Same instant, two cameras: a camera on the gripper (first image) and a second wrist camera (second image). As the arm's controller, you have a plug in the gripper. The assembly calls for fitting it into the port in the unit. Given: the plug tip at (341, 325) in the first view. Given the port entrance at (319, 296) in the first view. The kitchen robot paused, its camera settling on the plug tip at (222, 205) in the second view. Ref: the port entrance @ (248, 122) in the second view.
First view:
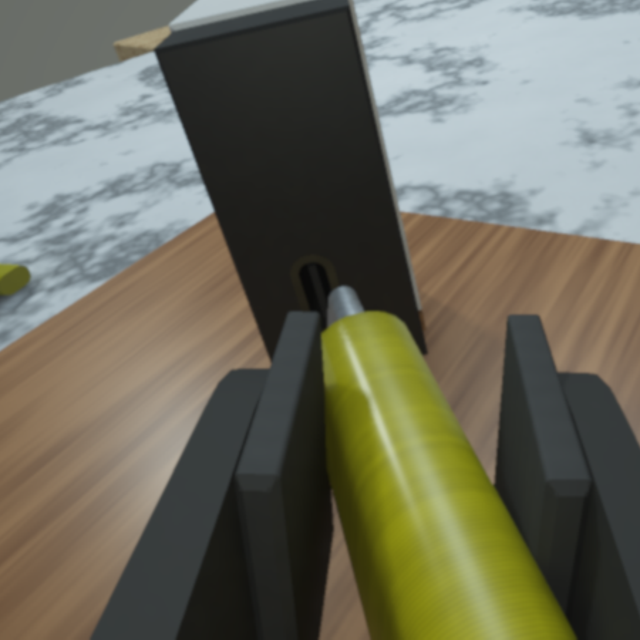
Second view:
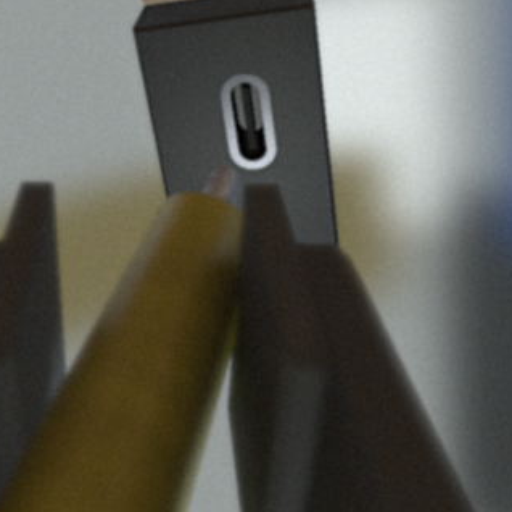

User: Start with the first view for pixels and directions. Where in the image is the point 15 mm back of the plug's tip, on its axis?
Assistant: (388, 446)
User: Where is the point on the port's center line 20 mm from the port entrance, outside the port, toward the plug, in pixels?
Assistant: (319, 442)
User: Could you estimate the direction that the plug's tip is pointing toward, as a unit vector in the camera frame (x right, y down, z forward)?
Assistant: [-0.29, -0.39, 0.87]
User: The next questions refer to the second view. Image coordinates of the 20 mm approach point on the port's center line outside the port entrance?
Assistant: (250, 245)
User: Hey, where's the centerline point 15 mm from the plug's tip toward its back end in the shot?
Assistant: (172, 329)
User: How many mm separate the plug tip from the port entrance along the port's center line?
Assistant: 9.9 mm
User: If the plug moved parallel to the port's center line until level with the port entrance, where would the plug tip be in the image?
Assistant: (225, 151)
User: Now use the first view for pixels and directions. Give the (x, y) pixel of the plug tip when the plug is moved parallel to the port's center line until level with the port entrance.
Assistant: (338, 267)
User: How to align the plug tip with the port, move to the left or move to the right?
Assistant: Left
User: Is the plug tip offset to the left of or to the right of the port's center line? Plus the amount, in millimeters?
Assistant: 2.0 mm right
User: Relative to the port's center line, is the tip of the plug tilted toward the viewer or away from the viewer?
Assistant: Away
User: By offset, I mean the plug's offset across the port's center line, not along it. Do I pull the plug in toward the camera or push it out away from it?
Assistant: Push it out away from the camera, 3.4 mm.
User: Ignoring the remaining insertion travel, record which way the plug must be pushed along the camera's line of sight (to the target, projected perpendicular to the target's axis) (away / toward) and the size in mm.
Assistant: Away, 3.4 mm
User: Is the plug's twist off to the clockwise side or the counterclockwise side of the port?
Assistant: clockwise
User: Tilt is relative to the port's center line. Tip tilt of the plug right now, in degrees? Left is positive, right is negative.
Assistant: +10.7°
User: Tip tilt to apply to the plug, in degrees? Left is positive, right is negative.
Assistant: -10.7°
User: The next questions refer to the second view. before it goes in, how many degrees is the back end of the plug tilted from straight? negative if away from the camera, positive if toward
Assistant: -1.8°
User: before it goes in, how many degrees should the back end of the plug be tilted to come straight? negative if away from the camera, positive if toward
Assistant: +1.8°
